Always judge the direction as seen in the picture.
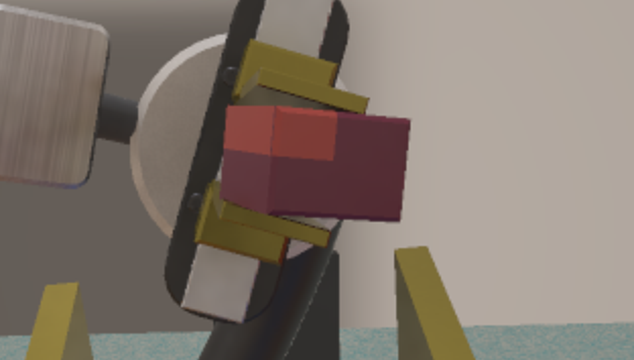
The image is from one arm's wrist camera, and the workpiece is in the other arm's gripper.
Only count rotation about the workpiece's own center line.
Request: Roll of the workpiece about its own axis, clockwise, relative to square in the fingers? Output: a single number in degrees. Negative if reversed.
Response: -11
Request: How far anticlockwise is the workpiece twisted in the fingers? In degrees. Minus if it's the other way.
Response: 11
